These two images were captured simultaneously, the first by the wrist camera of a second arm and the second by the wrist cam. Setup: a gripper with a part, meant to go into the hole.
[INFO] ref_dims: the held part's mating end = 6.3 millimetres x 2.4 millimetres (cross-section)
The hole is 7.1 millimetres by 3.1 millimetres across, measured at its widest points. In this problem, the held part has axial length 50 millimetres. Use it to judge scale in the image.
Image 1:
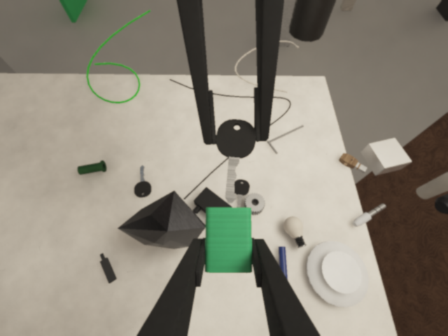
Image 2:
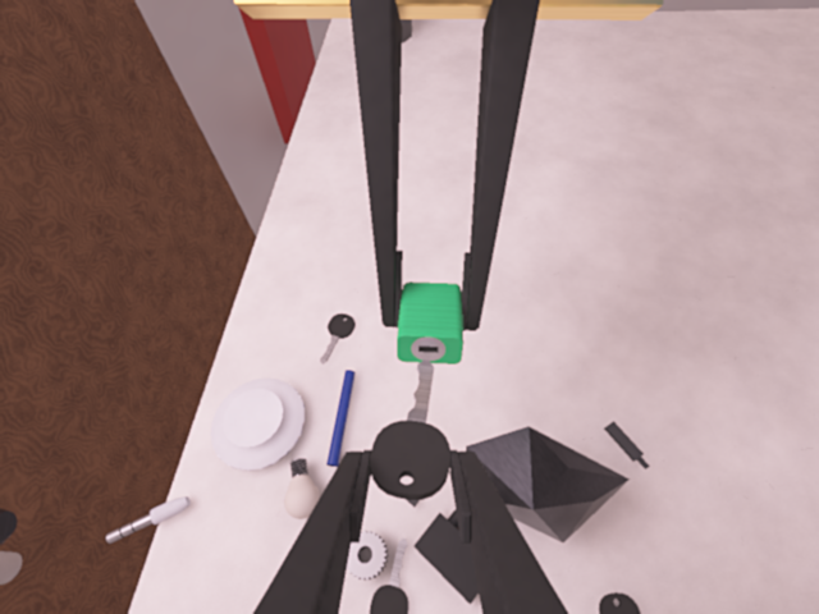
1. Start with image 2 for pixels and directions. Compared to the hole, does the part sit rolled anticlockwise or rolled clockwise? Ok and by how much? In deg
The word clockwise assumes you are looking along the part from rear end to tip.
0°

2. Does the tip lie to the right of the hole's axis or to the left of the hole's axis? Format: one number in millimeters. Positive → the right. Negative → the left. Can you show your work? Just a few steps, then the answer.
Tip at (426, 362), hole at (428, 349)
Gap along the axis ≈ 2.5 mm
Pushed straight in, it lands at (426, 357)
Its miss has a component of 1.4 px to the left
Scale that way ≈ 2.76 px/mm
Offset = 1.4 / 2.76 = 0.5 mm
Answer: -0.5

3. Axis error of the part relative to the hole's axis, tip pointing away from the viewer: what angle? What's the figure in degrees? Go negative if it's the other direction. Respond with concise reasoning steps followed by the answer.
Tip at (426, 362)
30 mm back along its center line: (414, 434)
If it were straight, that would be at (423, 434)
The difference has a component of 0.2 px away from the viewer
At about 1.84 px/mm, that's 0.2 / 1.84 = 0.1 mm
Its rear end leans asin(0.1 / 30) = 0° that way
Answer: 0

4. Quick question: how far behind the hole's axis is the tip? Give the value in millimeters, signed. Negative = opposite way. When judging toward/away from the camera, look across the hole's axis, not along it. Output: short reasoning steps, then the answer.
Image 2: tip at (426, 362), hole at (428, 349)
Image 1: tip at (230, 203), hole at (229, 207)
Let g be the gap along the axis, d the offset away from image 2's camera, and s the offset to the right in image 2
s ≈ -0.5 mm
In image 2 it looks 4.7 mm out along the axis: 0.72 g + 0.7 d = 4.7
In image 1 it looks 2.4 mm out along the axis: 1.0 g - 0.01 d = 2.4
Solving: g = 2.4 mm, d = 4.2 mm
Answer: +4.2
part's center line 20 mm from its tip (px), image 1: (233, 168)
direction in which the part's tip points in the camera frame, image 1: [-0.09, 0.98, -0.18]
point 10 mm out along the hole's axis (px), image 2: (427, 370)
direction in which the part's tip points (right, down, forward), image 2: [0.15, -0.64, 0.75]
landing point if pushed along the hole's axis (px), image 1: (230, 207)

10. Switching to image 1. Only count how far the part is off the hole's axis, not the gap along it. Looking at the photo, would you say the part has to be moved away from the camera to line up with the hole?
No

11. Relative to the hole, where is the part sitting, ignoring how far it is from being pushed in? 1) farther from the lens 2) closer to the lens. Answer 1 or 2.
1
